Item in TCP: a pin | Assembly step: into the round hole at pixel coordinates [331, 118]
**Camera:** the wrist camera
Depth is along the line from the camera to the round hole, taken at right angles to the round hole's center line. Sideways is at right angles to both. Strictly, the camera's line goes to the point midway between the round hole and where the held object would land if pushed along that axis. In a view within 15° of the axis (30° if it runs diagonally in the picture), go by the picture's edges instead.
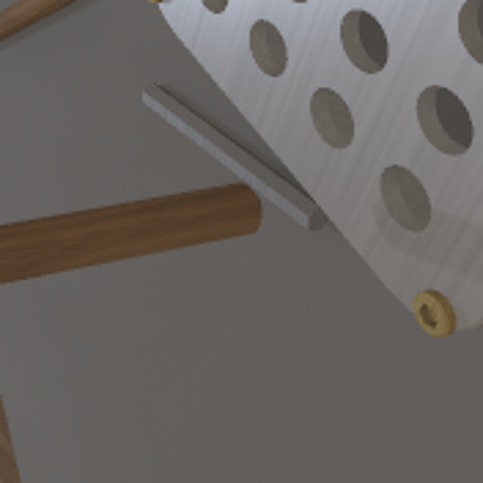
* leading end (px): [251, 206]
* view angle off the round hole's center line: 53 degrees
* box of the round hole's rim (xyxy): [310, 87, 354, 148]
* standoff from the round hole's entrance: 11.1 mm
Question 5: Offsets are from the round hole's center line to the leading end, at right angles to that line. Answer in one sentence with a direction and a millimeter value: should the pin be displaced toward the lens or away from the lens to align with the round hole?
It should be displaced 11.0 mm toward the lens.
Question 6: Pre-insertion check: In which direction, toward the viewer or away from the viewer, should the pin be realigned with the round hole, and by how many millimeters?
Toward the viewer, 11.0 mm
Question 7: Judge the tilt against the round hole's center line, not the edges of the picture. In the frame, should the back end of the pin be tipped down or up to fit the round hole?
down
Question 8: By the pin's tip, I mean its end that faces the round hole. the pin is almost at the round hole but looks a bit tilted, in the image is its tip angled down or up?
its tip is angled down.
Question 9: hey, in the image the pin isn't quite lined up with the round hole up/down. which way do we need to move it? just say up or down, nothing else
up
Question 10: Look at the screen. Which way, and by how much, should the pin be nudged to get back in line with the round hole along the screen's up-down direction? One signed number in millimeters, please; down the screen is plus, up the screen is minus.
-8.3 mm
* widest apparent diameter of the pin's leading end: 35 px
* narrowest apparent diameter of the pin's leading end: 19 px
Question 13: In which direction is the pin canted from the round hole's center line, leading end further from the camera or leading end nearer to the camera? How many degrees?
further, 3 degrees
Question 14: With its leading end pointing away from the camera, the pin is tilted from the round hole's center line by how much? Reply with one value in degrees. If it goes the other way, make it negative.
3
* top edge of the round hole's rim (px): [319, 88]
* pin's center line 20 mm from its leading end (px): [135, 228]
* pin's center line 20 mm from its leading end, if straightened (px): [136, 245]
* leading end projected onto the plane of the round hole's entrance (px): [311, 186]
